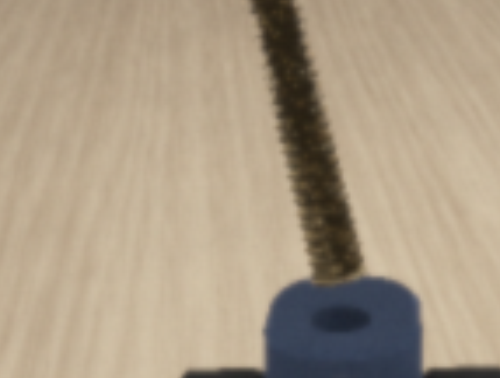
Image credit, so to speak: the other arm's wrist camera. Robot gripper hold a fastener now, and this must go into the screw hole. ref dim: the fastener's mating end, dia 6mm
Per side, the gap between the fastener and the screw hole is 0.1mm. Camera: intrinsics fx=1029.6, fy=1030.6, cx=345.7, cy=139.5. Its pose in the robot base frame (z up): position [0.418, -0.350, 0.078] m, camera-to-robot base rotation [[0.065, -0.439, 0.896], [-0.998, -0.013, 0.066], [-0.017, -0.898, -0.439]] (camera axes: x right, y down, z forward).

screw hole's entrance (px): (340, 319)
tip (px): (340, 277)
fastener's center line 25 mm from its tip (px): (283, 40)
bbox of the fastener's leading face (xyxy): [313, 268, 367, 287]
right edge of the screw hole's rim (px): (371, 318)
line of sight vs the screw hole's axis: 65 degrees
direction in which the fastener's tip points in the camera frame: [0.23, 0.96, 0.14]
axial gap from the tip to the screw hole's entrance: 3.2 mm
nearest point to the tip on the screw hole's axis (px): (339, 290)
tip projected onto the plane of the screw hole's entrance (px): (340, 305)
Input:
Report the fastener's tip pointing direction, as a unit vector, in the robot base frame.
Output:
[-0.28, -0.23, -0.93]
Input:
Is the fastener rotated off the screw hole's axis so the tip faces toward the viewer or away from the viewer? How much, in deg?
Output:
toward, 7 degrees
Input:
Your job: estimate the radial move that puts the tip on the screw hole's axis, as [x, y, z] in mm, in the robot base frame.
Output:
[-3.1, -0.2, 0.6]
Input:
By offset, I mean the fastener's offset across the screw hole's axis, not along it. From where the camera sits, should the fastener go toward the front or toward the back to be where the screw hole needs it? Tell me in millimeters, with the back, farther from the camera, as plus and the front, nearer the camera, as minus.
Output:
-3.2 mm
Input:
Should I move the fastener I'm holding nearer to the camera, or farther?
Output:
I should move it nearer.
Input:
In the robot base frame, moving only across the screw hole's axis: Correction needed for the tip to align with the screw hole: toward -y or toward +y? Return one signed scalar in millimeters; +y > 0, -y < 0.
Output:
-0.2
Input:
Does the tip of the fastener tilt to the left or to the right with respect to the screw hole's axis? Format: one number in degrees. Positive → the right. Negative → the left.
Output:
12
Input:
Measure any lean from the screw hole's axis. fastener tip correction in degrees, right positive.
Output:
-12
